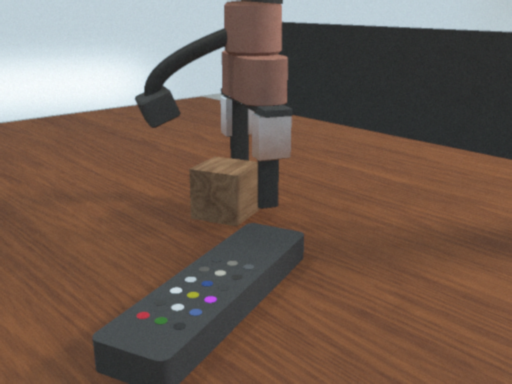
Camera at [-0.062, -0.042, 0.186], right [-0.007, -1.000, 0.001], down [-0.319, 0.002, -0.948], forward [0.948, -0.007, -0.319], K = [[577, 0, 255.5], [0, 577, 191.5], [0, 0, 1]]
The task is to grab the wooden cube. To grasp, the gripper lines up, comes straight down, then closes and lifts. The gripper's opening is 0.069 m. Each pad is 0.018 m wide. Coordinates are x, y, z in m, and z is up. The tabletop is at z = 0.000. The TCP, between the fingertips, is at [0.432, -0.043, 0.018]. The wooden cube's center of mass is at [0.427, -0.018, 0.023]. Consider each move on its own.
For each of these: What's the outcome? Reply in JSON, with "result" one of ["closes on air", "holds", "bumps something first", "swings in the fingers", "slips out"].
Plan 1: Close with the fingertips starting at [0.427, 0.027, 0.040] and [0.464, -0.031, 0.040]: {"result": "slips out"}
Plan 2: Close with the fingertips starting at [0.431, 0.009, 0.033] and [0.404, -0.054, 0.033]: {"result": "holds"}
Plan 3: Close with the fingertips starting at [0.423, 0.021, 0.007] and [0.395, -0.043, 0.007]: {"result": "holds"}
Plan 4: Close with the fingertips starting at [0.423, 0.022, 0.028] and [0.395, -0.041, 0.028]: {"result": "holds"}
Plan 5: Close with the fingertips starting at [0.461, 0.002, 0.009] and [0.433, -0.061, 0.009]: {"result": "holds"}
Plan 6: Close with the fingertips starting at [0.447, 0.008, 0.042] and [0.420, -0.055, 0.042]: {"result": "holds"}
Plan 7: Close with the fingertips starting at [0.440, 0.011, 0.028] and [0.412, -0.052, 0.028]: {"result": "holds"}
